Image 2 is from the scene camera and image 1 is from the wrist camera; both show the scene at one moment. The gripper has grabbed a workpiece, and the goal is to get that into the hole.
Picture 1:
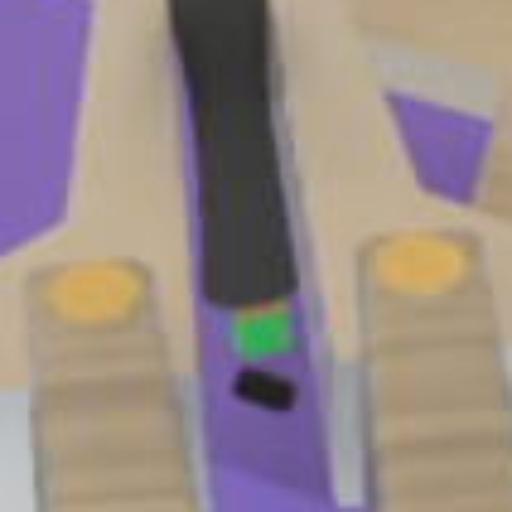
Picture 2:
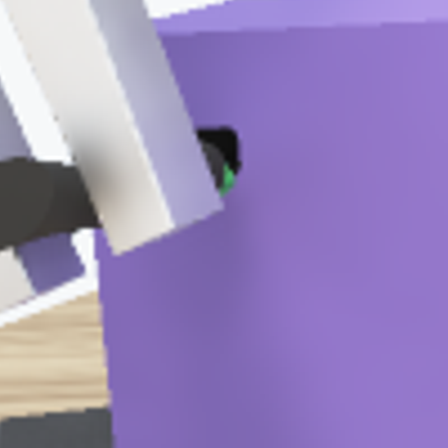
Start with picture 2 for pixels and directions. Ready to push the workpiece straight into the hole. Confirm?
No. Tilt the workpiece's rear end 3 deg down in the image and 15 deg away from the camera, pivoting on its tip. Roll it 31 deg clockwise, as seen from its rear end. Move the workpiece 2.1 mm up in the image and 1.0 mm away from the camera. Then push it straight in.
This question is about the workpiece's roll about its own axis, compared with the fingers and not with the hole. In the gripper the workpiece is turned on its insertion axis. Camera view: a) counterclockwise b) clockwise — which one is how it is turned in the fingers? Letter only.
a
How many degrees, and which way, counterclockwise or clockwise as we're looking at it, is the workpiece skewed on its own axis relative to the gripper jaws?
10 degrees counterclockwise
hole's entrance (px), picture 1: (265, 389)
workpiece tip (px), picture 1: (261, 341)
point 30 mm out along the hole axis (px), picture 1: (337, 92)
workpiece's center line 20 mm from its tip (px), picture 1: (237, 152)
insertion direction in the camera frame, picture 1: [-0.17, 0.85, 0.50]
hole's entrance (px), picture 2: (211, 152)
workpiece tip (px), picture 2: (207, 182)
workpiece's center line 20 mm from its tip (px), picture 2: (113, 193)
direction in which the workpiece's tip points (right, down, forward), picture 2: [0.26, 0.08, 0.96]
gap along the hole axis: 3.1 mm
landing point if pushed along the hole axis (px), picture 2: (229, 176)
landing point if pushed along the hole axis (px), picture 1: (255, 368)
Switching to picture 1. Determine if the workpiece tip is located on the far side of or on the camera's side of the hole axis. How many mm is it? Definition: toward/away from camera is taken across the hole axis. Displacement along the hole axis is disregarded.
2.0 mm to the far side
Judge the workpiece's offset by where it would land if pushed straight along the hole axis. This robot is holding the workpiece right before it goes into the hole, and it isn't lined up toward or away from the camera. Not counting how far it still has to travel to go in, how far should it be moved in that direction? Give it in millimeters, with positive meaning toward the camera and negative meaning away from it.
+2.0 mm
